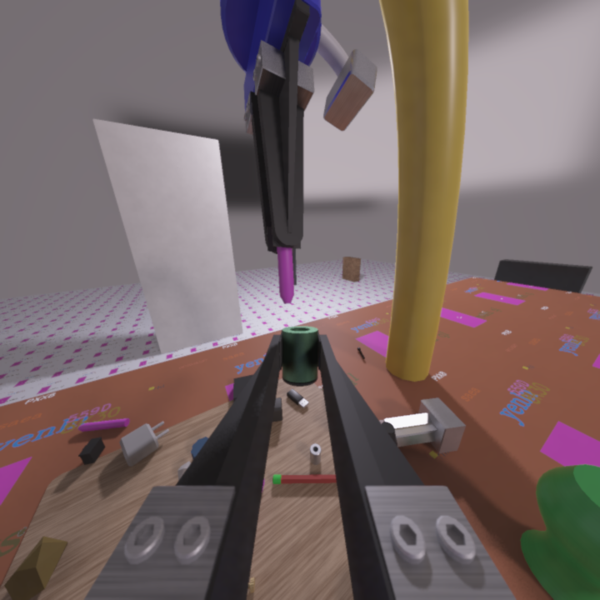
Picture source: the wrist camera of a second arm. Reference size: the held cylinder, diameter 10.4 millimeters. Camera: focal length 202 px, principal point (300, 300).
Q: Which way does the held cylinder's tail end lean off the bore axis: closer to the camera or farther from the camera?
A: farther
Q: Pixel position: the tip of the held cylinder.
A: (287, 303)
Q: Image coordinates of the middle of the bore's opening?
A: (299, 329)
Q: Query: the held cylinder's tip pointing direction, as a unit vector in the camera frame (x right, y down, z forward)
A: [0.06, 1.00, -0.05]
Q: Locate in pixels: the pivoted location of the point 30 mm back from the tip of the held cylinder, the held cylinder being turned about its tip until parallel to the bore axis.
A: (287, 260)
